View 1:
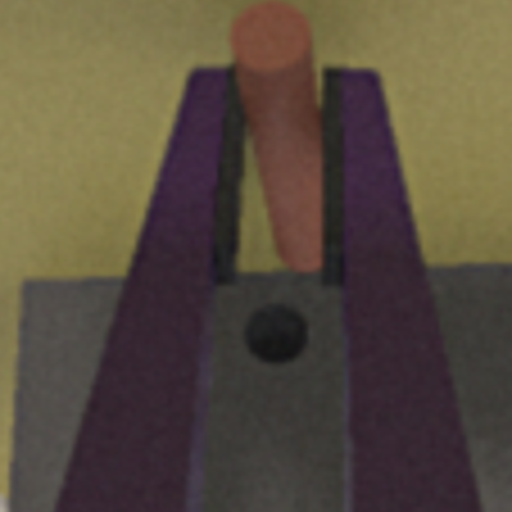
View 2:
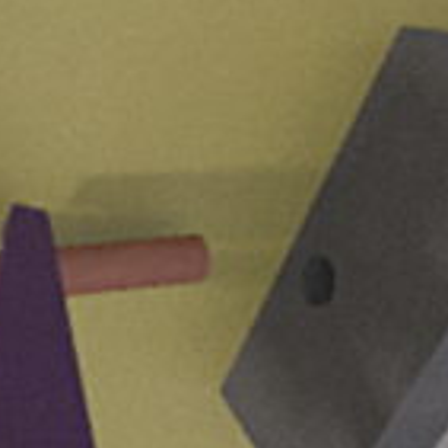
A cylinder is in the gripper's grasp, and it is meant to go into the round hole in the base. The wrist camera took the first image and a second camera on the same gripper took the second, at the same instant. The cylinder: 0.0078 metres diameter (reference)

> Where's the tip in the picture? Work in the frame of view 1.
[305, 242]

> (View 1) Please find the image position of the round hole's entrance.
[276, 333]

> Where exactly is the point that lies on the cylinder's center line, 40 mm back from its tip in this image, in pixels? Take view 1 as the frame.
[277, 78]

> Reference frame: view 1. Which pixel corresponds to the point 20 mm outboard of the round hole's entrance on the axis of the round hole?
[274, 268]

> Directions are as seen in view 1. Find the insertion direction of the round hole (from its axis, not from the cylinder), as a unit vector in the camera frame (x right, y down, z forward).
[0.02, 0.54, 0.84]

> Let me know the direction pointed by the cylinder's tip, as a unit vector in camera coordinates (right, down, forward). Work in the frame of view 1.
[0.09, 0.49, 0.87]

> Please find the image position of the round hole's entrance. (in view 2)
[318, 281]

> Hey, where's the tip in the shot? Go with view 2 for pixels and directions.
[197, 258]

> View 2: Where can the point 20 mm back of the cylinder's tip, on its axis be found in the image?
[85, 269]

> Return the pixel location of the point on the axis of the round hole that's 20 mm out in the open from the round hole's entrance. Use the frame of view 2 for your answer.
[218, 280]

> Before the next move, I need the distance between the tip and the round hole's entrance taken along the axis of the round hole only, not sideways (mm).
25 mm

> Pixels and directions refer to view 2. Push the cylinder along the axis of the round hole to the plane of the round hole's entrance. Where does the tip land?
[325, 260]

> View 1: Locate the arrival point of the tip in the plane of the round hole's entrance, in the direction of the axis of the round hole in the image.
[304, 328]

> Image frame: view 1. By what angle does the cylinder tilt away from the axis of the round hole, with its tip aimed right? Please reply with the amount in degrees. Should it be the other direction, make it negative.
4

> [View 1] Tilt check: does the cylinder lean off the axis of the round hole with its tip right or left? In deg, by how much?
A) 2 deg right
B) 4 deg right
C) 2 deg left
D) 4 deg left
B

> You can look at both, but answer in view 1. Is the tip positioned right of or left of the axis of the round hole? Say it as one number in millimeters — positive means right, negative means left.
4

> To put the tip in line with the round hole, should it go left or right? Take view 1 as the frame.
left

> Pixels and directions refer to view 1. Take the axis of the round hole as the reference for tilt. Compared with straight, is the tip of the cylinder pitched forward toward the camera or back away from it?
The tip is pitched back away from the camera.

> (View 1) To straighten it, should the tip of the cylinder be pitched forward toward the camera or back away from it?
The tip should be pitched forward toward the camera.
